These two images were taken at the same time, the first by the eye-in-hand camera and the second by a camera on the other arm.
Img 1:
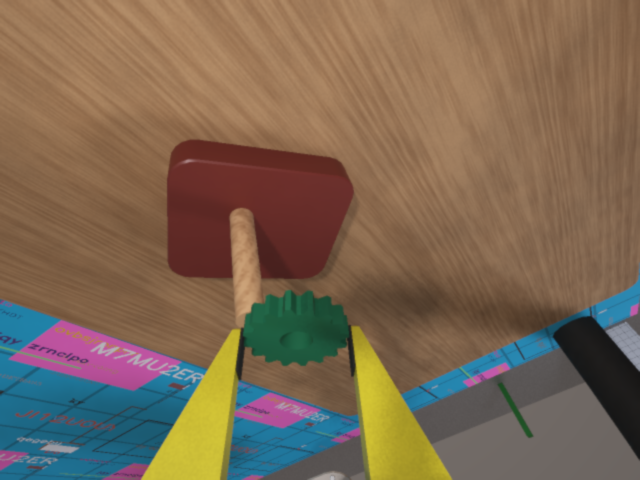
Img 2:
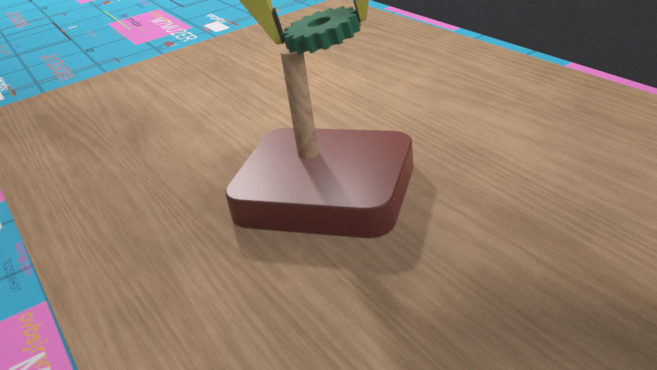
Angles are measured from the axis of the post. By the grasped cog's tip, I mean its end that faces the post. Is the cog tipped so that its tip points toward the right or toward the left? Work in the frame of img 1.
Its tip points toward the right.
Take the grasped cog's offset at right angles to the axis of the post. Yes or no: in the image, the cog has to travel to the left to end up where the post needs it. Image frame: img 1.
Yes
